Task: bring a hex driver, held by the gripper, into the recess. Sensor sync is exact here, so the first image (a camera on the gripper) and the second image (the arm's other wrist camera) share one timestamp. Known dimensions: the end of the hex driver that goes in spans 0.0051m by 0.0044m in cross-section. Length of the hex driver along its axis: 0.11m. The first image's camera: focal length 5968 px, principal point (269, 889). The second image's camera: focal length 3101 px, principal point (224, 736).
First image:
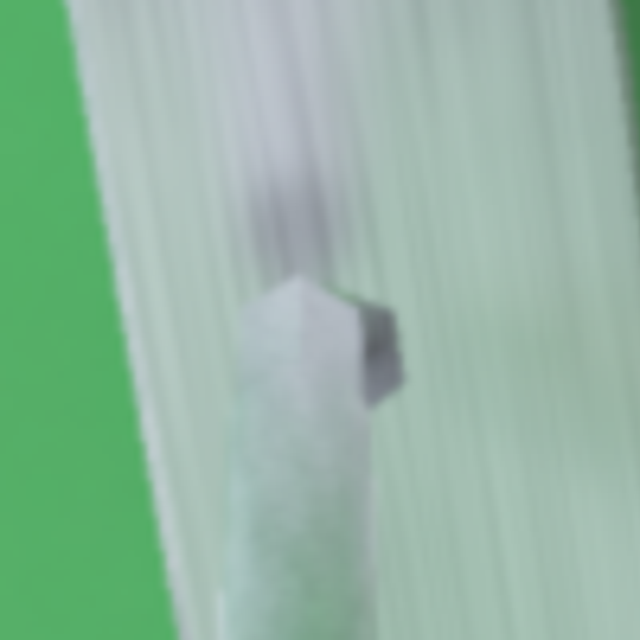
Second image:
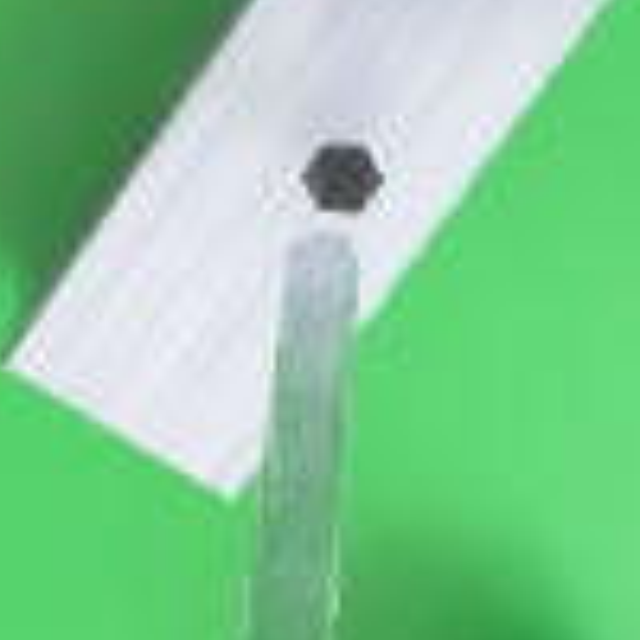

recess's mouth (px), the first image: (334, 356)
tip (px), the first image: (298, 339)
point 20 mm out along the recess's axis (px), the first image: (338, 544)
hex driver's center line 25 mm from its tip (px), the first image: (299, 586)
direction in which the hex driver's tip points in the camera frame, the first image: [0.00, -0.41, 0.91]
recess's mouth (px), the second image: (342, 178)
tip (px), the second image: (324, 258)
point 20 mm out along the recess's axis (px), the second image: (330, 303)
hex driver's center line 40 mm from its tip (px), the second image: (295, 552)
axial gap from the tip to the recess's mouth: 6.5 mm
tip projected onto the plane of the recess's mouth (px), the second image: (328, 219)
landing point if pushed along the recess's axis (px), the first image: (298, 283)
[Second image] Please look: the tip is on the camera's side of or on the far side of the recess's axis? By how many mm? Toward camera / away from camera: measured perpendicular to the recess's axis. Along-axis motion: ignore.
far side, 3.1 mm
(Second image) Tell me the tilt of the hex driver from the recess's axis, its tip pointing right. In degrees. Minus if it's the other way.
0
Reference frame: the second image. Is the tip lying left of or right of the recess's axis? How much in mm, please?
left, 0.7 mm
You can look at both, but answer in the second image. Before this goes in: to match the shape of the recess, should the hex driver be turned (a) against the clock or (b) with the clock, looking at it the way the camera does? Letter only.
a
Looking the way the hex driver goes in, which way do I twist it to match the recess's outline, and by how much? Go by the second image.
Counterclockwise, 10°
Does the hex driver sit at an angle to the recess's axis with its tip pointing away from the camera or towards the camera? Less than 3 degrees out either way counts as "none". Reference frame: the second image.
none
